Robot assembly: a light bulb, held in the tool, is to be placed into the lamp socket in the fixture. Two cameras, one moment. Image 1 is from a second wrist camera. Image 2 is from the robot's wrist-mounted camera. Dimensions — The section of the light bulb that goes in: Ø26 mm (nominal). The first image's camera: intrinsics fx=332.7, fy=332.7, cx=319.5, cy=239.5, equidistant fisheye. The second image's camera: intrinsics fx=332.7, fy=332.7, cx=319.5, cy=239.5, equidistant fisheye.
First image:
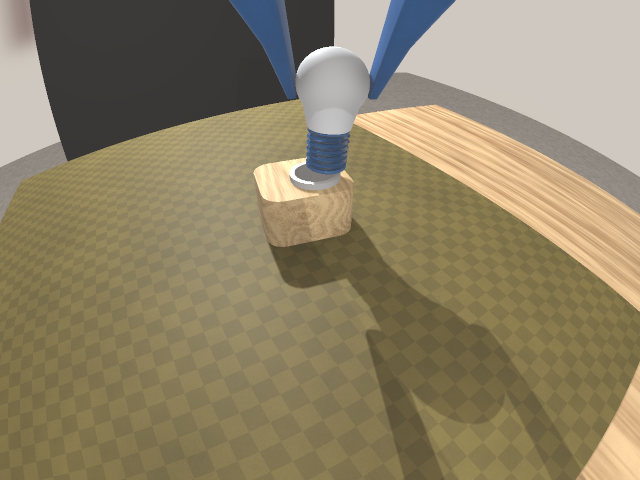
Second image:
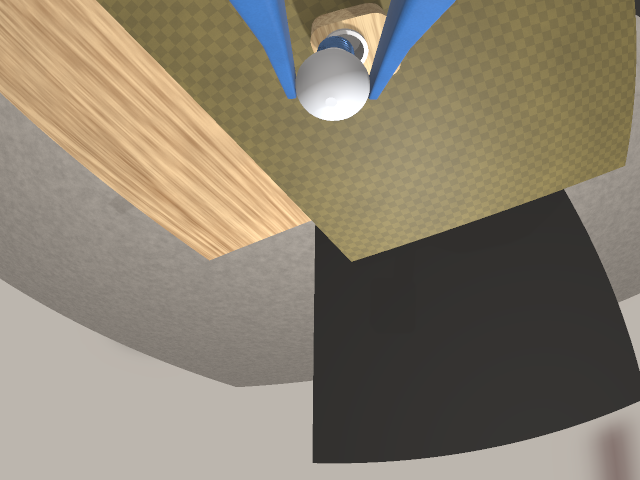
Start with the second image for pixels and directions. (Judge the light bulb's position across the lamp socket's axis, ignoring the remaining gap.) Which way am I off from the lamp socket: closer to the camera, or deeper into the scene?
Closer to the camera.
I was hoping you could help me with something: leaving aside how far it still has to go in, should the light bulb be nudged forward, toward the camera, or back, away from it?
back
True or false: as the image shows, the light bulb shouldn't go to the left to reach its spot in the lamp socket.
True
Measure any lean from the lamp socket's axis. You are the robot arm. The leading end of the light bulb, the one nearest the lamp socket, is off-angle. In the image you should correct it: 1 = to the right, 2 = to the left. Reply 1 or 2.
2
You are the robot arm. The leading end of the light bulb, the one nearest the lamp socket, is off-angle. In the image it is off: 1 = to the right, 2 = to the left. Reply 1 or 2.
1
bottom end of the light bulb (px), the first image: [325, 165]
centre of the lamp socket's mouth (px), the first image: [315, 171]
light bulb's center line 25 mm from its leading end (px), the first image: [329, 128]
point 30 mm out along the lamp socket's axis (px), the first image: [314, 127]
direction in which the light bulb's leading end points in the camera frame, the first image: [-0.06, 0.78, 0.63]
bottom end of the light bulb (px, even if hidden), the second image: [335, 52]
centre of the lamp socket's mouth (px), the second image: [345, 51]
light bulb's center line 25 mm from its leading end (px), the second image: [334, 65]
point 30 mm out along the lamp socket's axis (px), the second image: [348, 67]
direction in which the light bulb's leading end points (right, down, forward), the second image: [0.07, -0.80, 0.60]
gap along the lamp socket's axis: 4.9 mm
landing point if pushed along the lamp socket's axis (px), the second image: [335, 49]
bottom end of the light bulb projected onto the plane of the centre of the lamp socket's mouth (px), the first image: [325, 172]
